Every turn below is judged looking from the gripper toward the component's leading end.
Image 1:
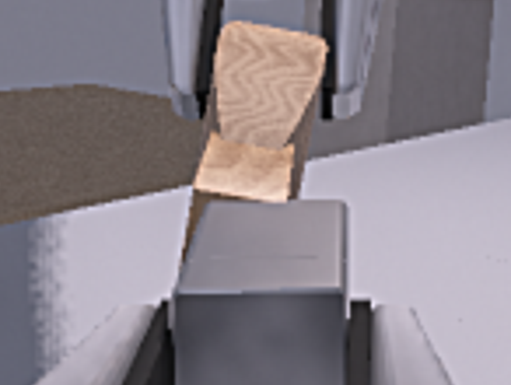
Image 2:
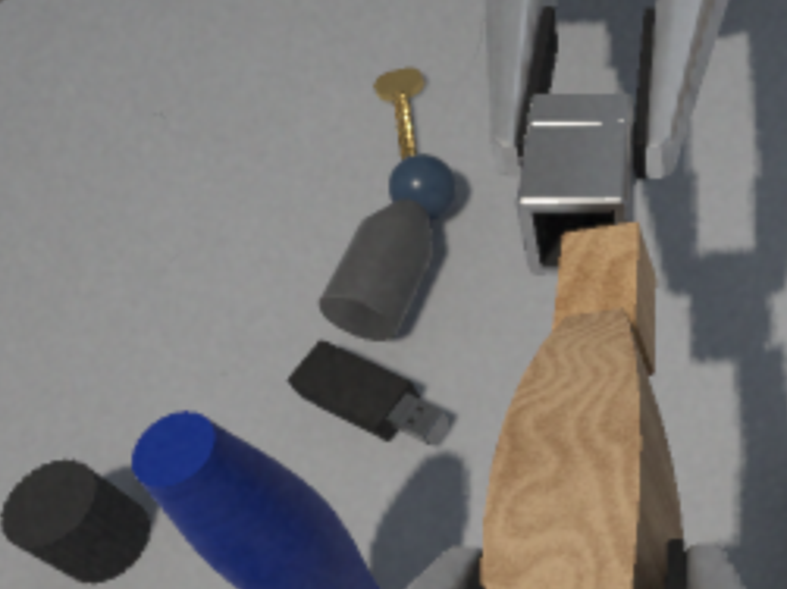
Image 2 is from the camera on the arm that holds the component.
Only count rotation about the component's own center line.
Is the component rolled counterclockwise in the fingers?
Yes
